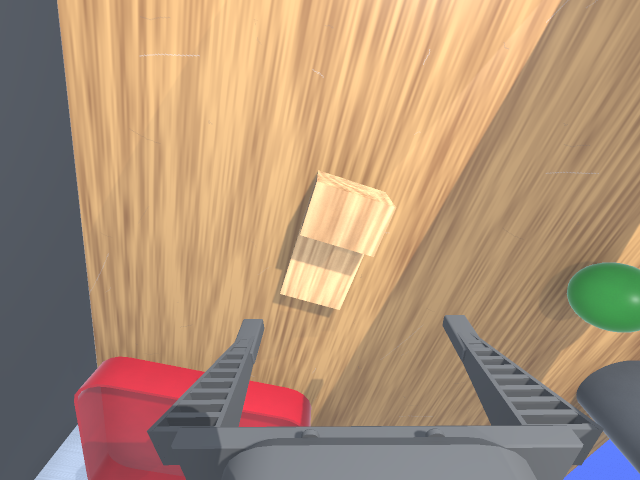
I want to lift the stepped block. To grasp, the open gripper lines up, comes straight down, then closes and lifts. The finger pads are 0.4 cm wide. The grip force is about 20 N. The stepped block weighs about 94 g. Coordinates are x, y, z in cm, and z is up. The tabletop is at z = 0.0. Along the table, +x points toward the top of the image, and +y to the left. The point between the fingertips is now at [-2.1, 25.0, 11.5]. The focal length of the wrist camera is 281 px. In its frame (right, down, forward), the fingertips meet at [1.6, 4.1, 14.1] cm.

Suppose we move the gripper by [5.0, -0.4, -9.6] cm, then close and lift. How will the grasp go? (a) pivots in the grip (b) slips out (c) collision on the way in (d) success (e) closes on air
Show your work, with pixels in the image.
Open fingertips: [289, 181] and [411, 176]
Their height above the table: 1.8 cm
Way in: clear.
The fingers overlap it by 2.1 cm from their tips.
They meet a corner or a slope.
That's too steep for friction to hold.
Answer: b
